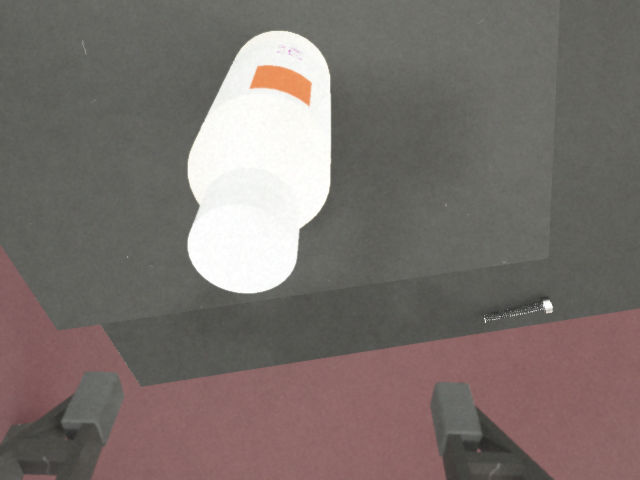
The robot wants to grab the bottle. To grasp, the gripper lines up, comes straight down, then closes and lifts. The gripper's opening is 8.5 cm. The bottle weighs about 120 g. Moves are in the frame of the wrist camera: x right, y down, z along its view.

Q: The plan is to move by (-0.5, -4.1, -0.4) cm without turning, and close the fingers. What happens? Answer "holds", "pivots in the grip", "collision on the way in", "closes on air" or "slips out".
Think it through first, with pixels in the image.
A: Open fingertips: (98, 233) and (417, 243)
Their height above the table: 12.5 cm
Way in: clear.
The fingers overlap it by 0.6 cm from their tips.
Width at the pads: 2.7 cm
Once gripped, the pads press on it head-on.
Weight: about 120 g
Center of mass: (269, 133), 0.1 cm horizontally from the middle of where it's gripped
The pads can hold that.
Answer: holds
